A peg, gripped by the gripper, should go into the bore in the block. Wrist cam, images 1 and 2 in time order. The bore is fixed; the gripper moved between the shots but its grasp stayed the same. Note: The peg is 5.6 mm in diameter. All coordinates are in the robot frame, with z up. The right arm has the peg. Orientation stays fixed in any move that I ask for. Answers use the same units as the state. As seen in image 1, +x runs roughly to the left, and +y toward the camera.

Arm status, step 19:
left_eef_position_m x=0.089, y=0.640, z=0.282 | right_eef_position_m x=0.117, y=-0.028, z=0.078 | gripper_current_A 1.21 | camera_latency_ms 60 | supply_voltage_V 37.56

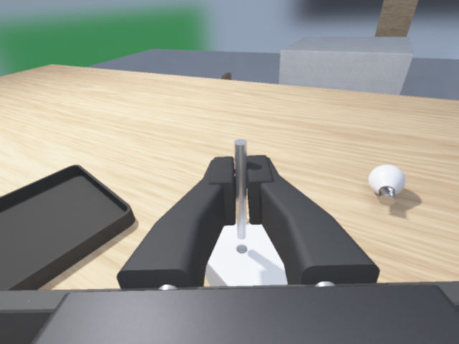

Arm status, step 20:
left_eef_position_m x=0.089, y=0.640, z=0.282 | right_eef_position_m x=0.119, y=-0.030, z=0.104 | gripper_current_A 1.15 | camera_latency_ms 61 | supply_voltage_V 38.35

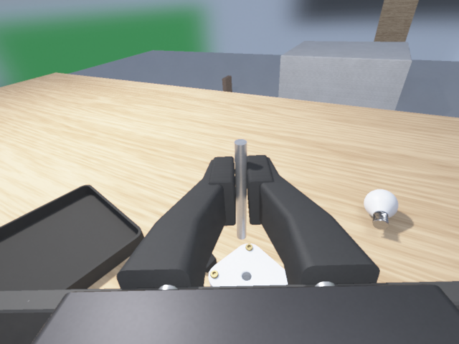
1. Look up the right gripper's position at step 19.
x=0.117, y=-0.028, z=0.078
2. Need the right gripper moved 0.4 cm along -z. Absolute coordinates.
x=0.119, y=-0.030, z=0.100
